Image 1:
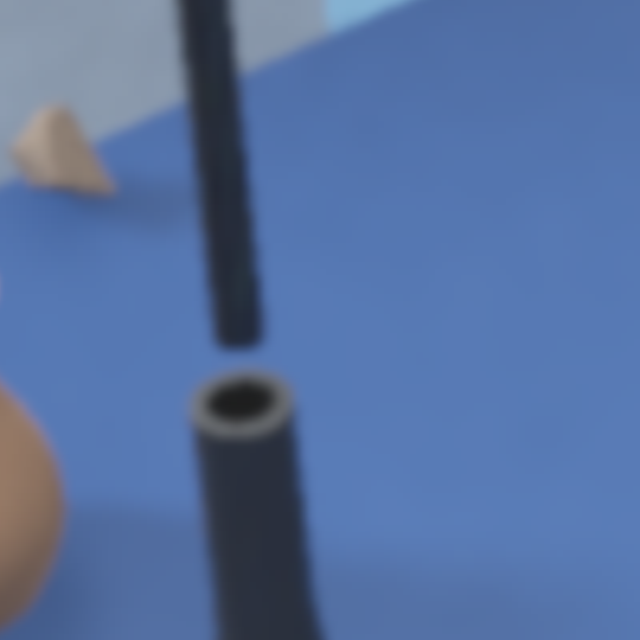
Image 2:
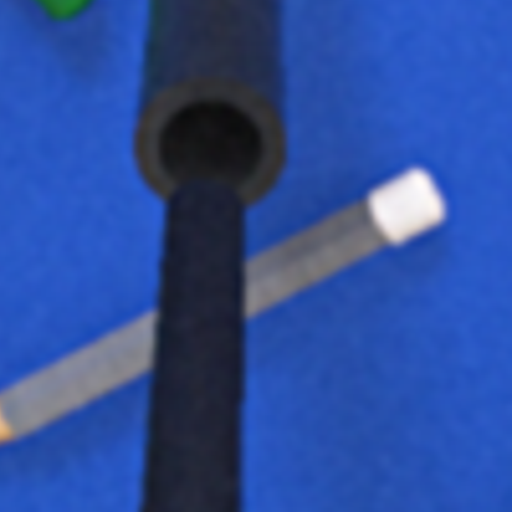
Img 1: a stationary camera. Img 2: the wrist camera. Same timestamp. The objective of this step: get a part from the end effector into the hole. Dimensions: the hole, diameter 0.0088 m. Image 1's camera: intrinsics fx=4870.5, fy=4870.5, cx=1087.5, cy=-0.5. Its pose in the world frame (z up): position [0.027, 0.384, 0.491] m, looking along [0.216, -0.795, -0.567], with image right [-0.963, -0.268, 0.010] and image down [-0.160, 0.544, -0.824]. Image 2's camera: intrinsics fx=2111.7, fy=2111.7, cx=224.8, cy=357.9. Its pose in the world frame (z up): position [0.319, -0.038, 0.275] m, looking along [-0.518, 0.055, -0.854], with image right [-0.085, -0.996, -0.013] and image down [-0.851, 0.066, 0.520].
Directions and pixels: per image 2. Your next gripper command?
Shift the part 1 mm to the near side. Then slide it straight in.

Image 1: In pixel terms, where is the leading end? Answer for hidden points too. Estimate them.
(239, 335)

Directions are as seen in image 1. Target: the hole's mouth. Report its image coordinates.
(241, 401)

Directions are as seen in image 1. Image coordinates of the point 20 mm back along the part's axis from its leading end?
(224, 202)

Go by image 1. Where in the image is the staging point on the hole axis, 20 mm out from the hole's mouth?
(226, 270)

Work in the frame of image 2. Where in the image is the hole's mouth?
(210, 148)

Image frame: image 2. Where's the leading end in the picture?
(205, 216)

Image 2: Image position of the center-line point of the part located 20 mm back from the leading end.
(198, 348)

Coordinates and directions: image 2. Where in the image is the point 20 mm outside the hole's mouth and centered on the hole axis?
(205, 264)

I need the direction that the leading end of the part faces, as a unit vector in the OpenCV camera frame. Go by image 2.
[0.01, -0.53, 0.85]

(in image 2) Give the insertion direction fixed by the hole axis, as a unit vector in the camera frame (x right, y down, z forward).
[0.01, -0.52, 0.85]

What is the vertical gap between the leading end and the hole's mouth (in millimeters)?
11

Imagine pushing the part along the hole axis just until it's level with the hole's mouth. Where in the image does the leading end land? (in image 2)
(207, 157)

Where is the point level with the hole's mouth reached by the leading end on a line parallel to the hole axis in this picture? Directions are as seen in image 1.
(247, 404)
